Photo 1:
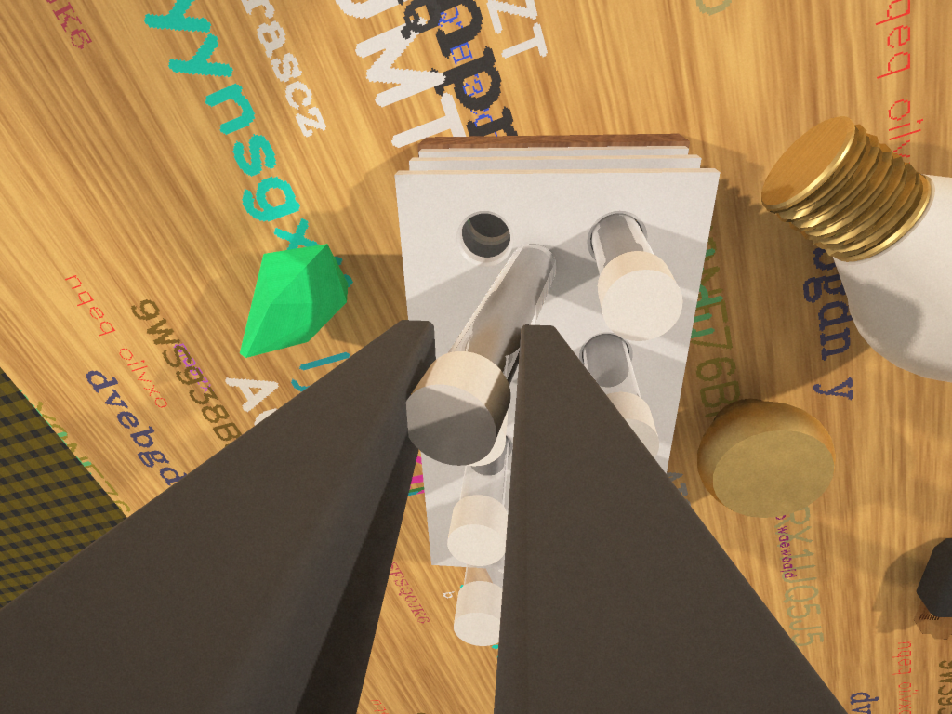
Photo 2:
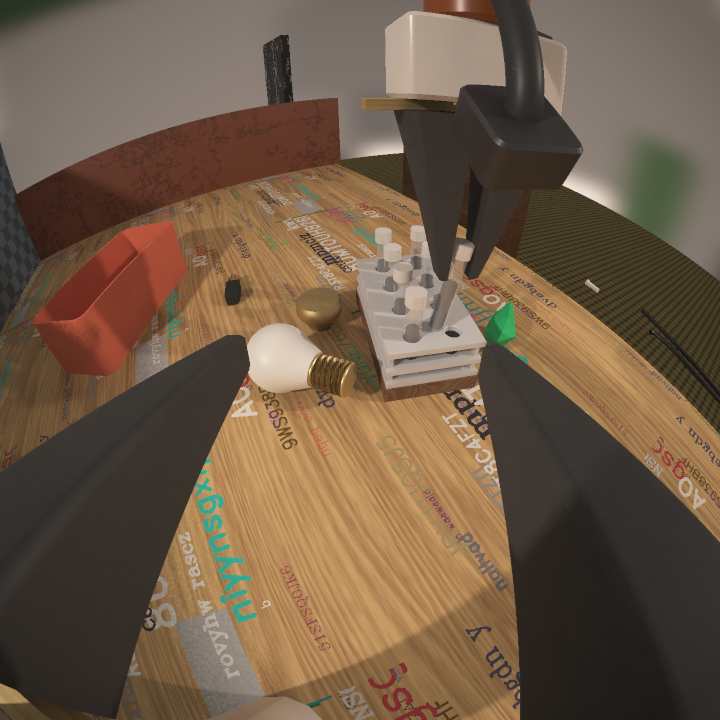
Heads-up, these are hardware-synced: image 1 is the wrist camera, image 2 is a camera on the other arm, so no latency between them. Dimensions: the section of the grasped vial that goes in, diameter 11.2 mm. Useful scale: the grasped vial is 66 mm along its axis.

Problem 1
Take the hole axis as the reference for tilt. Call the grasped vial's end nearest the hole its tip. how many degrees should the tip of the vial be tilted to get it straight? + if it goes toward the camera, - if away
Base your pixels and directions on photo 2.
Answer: -3.9°

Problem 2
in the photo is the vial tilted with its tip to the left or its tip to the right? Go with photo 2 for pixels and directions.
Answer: left

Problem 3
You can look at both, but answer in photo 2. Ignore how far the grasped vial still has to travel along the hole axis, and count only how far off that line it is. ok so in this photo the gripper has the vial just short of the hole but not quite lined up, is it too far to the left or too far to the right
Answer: too far to the left

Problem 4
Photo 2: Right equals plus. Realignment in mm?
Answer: 12.8 mm

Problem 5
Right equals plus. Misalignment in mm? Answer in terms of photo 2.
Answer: -12.8 mm
